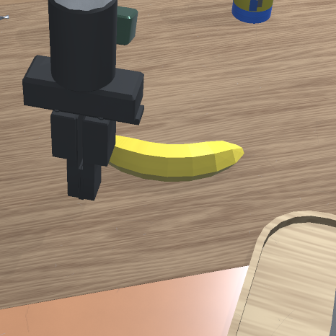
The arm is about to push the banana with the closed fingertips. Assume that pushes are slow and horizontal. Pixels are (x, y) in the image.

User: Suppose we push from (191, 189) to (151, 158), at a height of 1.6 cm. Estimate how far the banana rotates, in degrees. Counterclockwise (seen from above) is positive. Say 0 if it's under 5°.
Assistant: -20
